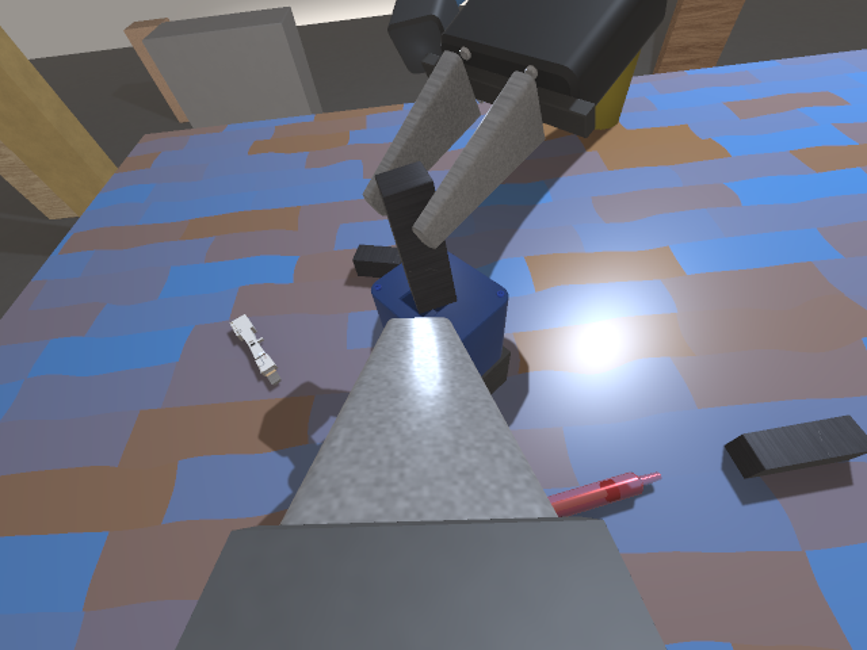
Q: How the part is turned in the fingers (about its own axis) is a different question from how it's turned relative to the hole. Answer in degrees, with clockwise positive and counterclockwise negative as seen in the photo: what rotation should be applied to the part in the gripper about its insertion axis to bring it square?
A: -27°
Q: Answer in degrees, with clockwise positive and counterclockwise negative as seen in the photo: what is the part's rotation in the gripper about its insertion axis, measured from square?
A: +27°
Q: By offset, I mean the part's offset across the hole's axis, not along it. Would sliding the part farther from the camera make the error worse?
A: No
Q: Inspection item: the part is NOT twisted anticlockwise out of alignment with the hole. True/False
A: True
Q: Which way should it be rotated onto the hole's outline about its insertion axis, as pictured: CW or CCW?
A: CCW
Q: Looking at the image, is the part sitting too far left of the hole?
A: No
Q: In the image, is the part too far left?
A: No
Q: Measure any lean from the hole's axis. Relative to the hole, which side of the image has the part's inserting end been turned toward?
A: Right
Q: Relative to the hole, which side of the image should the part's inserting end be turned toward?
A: Left
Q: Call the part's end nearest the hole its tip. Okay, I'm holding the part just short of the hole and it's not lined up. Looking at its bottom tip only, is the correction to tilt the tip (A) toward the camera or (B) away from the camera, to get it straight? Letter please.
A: B
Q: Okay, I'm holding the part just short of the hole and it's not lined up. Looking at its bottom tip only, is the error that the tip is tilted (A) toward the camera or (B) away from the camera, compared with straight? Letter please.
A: A
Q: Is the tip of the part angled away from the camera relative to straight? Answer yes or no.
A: no
